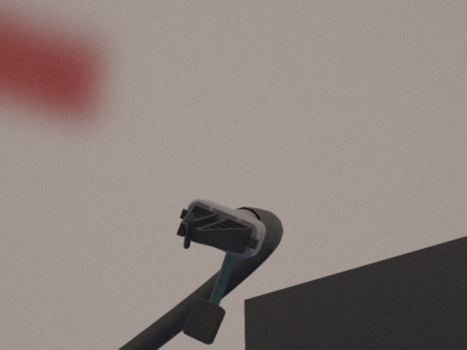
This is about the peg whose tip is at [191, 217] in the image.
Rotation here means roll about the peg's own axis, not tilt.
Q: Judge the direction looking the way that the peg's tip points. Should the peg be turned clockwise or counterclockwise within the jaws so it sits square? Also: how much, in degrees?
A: counterclockwise, 21°
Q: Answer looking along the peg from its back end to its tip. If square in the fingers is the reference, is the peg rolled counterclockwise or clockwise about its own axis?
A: clockwise
